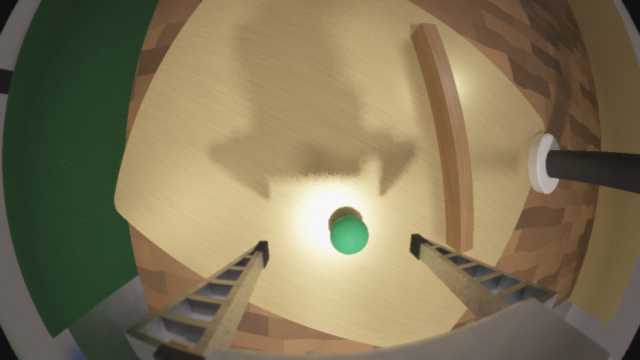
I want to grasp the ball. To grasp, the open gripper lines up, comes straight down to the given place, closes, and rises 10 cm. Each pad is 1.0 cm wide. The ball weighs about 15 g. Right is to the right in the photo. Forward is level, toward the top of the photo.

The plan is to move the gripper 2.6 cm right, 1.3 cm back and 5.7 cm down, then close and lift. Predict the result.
It's held firmly, and lifts cleanly.
